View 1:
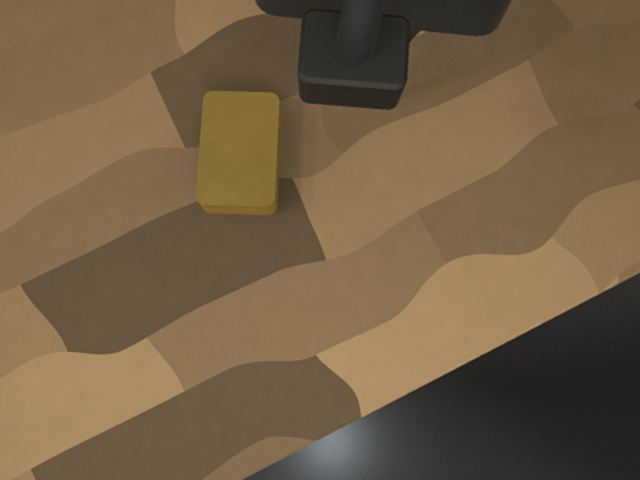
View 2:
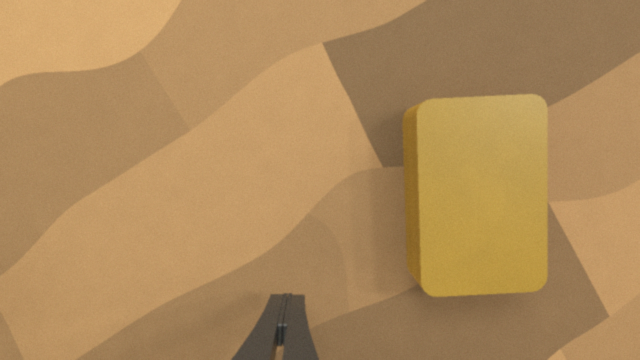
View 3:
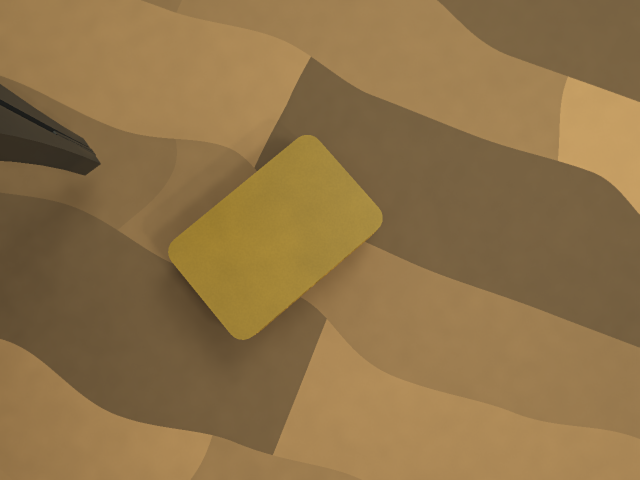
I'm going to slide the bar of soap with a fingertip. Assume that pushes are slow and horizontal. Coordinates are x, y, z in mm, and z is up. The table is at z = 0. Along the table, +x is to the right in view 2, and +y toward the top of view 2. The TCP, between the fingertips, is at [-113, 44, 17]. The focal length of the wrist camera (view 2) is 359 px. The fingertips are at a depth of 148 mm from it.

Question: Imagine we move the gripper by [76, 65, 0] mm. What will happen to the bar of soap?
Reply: It slides, and turns clockwise by about 30° (seen from above).
